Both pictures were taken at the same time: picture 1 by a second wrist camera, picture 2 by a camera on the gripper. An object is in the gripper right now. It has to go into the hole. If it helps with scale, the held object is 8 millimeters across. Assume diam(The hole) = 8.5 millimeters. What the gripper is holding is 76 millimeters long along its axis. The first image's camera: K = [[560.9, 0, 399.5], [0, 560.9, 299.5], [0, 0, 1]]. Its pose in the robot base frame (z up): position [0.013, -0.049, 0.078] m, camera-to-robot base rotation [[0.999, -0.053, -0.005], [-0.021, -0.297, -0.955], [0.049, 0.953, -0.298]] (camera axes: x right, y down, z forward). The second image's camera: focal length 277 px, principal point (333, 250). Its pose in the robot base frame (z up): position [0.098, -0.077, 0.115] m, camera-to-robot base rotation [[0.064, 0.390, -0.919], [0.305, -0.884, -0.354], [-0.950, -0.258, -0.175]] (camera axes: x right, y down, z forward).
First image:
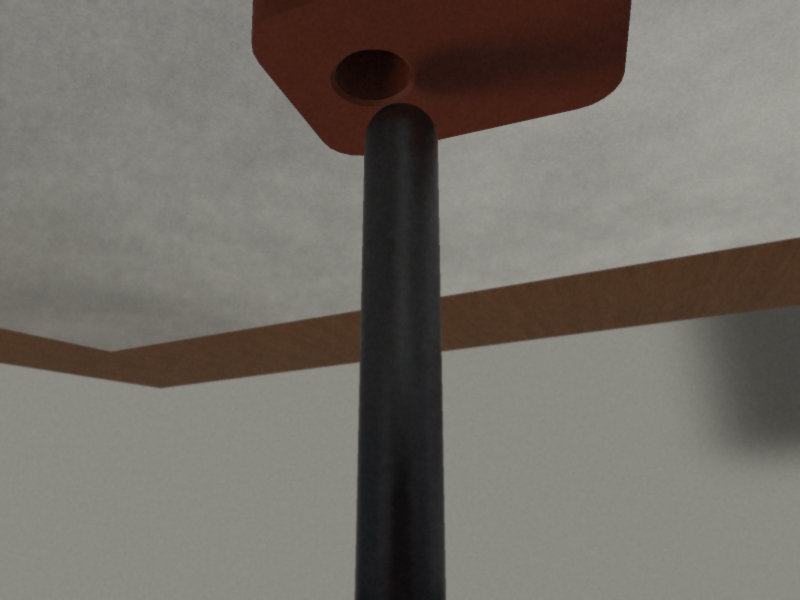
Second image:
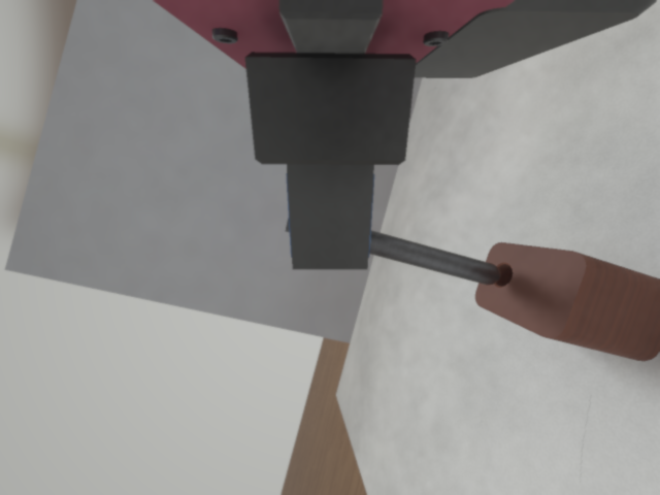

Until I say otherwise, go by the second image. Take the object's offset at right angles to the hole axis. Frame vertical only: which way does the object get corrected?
Toward the top

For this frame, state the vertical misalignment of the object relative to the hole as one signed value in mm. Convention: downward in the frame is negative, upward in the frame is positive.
-1 mm

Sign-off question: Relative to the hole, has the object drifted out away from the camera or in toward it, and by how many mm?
In toward the camera, 3 mm

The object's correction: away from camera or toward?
Away from the camera.

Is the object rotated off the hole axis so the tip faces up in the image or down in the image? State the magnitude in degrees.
Up, 1 degree

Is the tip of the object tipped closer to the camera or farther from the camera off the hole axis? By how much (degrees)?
Closer, 3 degrees
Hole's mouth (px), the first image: (373, 80)
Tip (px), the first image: (401, 109)
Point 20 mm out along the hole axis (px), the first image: (379, 242)
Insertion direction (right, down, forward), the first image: [-0.05, -0.95, 0.30]
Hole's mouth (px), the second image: (501, 274)
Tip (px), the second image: (497, 276)
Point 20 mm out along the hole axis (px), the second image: (454, 261)
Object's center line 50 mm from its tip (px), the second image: (365, 240)
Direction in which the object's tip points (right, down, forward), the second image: [0.96, 0.25, 0.12]
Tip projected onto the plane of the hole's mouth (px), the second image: (506, 279)
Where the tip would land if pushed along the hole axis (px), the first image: (399, 79)
